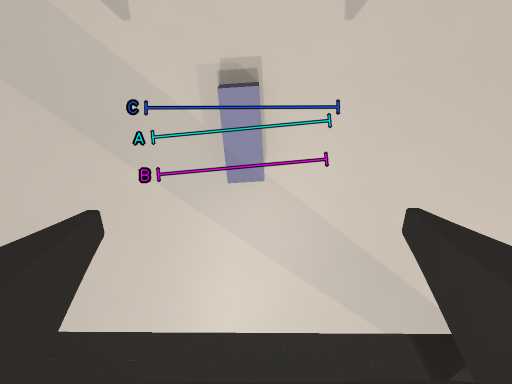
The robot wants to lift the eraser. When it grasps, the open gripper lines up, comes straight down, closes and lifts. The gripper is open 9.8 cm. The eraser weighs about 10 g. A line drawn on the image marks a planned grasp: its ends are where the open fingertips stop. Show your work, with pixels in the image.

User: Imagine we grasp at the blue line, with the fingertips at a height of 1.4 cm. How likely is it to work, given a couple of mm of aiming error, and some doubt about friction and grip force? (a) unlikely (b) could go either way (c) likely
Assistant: Open fingertips: (146, 107) and (338, 106)
Way in: clear.
Between the pads: nothing. They close 0.2 cm short of it.
Answer: a
